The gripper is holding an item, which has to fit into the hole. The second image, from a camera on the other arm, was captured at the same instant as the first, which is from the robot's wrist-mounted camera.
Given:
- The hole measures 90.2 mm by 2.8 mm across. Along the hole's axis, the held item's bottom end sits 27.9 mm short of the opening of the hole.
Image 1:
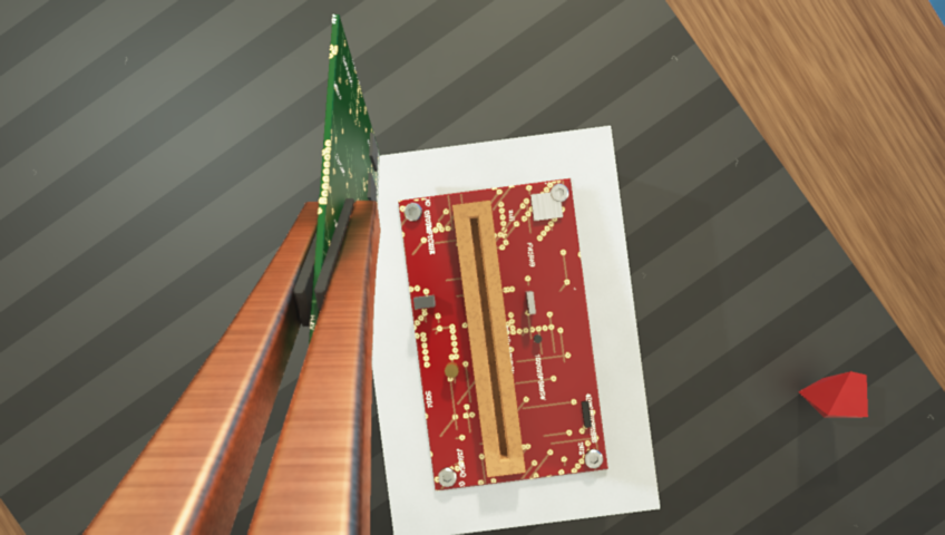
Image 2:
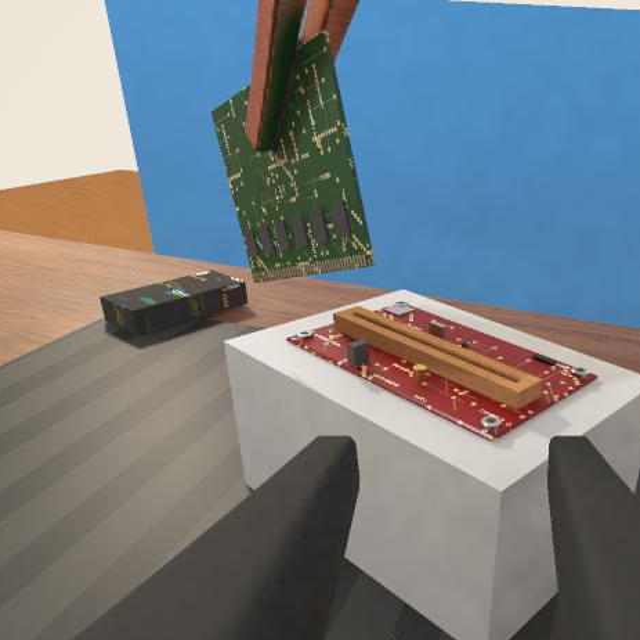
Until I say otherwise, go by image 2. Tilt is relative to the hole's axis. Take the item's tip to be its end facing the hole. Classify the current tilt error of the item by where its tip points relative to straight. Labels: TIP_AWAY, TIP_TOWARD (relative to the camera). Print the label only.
TIP_TOWARD
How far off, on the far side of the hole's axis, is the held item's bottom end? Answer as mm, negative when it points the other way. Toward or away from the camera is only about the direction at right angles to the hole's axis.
-1.2
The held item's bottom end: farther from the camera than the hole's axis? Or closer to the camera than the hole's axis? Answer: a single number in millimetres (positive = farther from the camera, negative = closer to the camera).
-1.2
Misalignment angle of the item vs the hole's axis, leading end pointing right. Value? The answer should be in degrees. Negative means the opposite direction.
+10
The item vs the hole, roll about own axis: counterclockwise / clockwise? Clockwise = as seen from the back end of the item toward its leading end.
Clockwise
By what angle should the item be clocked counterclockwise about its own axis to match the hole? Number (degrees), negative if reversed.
+6
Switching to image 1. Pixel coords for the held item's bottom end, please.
(373, 276)
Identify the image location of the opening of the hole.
(488, 338)
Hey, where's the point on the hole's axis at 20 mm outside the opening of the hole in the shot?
(491, 346)
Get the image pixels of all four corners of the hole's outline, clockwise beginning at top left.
(469, 221), (477, 220), (507, 456), (500, 457)
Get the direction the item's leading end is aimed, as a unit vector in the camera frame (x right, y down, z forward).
[0.01, 0.32, 0.95]
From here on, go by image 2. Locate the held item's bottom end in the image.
(306, 275)
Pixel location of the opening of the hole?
(428, 343)
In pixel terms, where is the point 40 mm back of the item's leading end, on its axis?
(279, 159)
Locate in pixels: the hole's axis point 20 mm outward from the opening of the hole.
(429, 295)
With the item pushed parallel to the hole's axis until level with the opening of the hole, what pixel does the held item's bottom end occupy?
(312, 346)
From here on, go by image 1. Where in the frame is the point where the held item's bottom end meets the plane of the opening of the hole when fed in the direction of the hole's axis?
(386, 275)
